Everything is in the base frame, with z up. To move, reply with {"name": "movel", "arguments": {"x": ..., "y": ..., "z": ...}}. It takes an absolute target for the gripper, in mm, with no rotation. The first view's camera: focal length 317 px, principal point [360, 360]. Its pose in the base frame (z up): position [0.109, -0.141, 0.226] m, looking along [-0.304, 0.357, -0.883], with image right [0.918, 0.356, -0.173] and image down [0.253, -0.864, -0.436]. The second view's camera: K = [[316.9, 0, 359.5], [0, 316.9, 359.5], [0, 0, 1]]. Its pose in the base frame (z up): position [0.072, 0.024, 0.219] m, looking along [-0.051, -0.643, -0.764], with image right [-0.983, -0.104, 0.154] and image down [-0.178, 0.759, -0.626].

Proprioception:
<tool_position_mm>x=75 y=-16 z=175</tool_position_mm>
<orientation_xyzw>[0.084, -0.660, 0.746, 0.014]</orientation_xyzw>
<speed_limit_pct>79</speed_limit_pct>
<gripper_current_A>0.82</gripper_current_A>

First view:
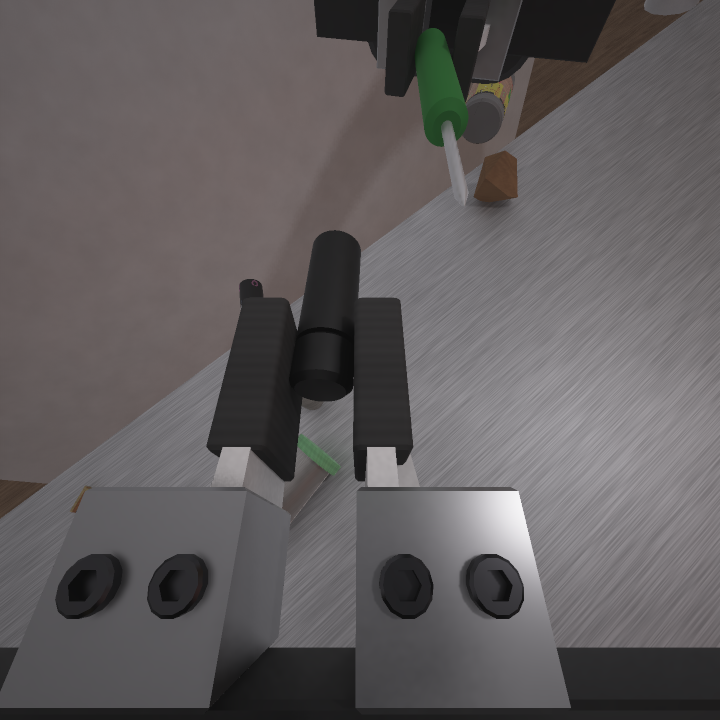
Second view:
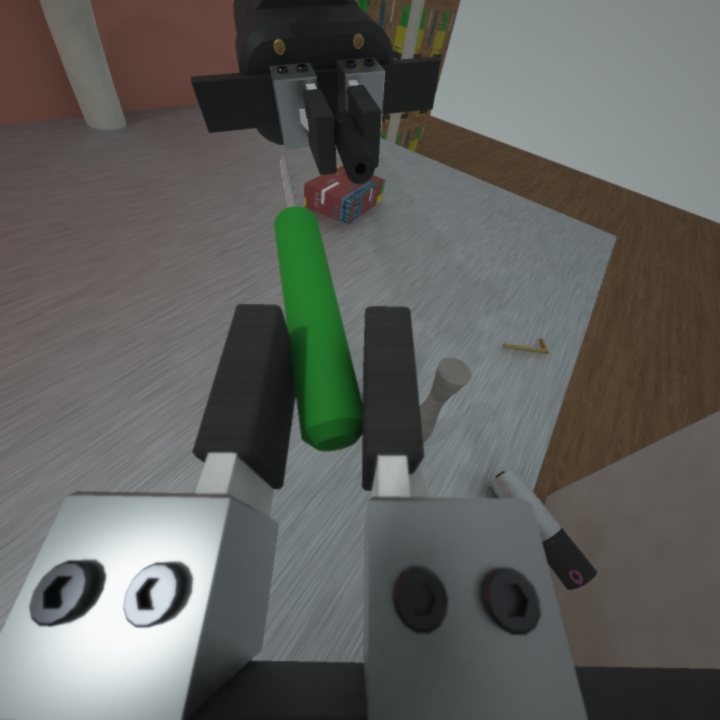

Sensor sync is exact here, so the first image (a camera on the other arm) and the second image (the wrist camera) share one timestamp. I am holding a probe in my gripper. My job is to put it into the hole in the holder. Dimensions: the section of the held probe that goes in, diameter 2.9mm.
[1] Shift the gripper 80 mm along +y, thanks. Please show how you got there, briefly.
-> Now at x=75 y=-16 z=175
Move by x=0 y=80 z=0
x: 75 + 0 = 75
y: -16 + 80 = 64
z: 175 + 0 = 175
Final answer: {"name": "movel", "arguments": {"x": 75, "y": 64, "z": 175}}

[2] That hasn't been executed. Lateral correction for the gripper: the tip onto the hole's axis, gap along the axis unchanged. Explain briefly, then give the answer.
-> Now at x=75 y=-16 z=175
Move by x=-25 y=-9 z=-4
x: 75 - 25 = 50
y: -16 - 9 = -25
z: 175 - 4 = 171
Final answer: {"name": "movel", "arguments": {"x": 50, "y": -25, "z": 171}}

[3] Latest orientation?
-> [0.084, -0.660, 0.746, 0.014]
